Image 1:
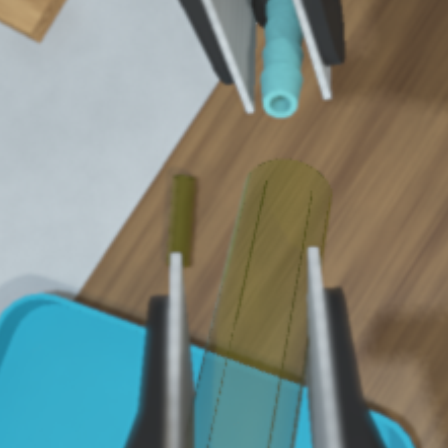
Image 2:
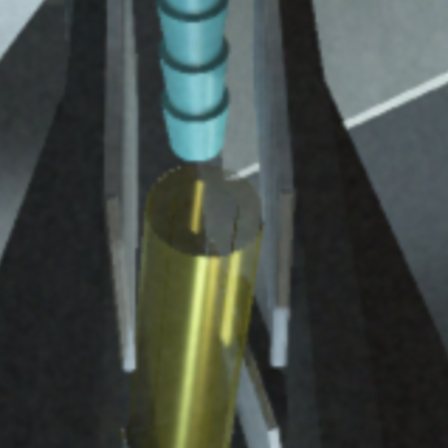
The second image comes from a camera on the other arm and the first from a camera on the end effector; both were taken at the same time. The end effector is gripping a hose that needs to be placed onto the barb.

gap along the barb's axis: 12 mm
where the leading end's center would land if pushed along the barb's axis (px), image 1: (291, 124)
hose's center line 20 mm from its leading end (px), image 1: (263, 319)
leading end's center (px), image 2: (205, 207)
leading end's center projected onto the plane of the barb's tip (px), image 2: (202, 109)
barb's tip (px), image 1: (280, 104)
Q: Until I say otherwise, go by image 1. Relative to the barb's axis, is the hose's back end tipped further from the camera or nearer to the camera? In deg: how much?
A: 0°
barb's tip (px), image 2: (196, 141)
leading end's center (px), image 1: (288, 191)
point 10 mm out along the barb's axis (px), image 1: (277, 157)
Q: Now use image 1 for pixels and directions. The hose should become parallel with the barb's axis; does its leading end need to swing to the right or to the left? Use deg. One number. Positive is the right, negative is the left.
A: -6
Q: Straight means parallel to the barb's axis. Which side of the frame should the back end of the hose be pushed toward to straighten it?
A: Right
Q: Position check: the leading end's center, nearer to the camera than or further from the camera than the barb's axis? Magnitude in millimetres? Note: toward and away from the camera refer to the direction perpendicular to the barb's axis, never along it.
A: further, 3 mm
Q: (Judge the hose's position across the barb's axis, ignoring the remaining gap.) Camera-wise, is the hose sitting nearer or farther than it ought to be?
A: farther
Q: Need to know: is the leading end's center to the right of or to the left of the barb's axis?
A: right
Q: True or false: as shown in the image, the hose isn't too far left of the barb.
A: True
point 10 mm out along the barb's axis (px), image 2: (199, 221)
